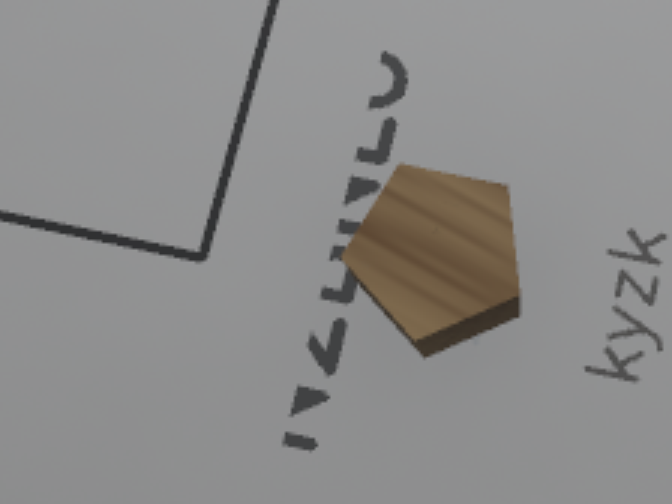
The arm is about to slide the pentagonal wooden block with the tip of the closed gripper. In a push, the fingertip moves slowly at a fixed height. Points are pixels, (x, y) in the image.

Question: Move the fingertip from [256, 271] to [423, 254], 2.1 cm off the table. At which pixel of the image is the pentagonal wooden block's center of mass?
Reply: [440, 261]

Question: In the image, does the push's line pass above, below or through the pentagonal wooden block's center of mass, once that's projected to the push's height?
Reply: Through it

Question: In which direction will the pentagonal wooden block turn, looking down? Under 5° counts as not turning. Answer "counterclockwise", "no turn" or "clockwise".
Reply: no turn
